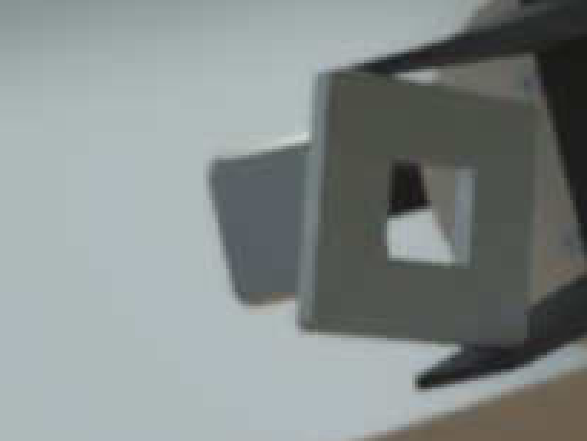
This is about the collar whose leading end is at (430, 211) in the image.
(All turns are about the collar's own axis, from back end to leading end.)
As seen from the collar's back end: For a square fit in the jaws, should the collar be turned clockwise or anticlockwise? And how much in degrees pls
Clockwise, 19°
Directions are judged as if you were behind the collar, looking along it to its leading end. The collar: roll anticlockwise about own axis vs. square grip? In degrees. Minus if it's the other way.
+19
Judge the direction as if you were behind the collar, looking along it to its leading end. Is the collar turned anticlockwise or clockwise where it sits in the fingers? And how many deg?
Anticlockwise, 19°
